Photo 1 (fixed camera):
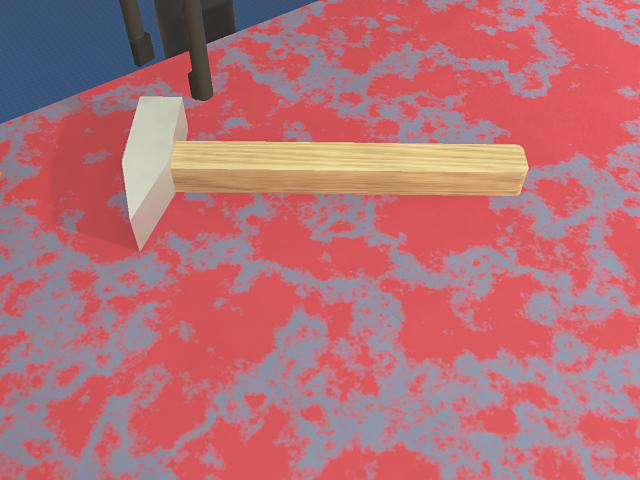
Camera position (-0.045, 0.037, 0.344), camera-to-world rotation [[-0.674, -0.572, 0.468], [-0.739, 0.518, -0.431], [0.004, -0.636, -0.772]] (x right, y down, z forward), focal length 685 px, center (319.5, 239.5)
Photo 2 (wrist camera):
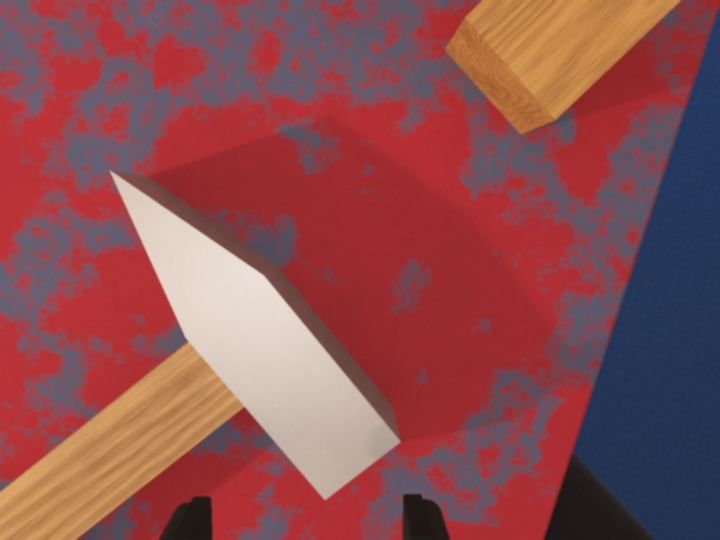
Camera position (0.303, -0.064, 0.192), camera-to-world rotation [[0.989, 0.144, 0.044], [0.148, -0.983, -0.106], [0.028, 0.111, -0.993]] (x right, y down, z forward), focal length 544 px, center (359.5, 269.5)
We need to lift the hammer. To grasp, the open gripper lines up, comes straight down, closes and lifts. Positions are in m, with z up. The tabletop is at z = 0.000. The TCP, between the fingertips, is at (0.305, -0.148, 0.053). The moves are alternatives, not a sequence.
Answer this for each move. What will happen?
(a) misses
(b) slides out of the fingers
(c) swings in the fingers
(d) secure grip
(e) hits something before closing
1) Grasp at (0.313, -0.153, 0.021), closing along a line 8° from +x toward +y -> b
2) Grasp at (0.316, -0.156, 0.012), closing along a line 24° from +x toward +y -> b
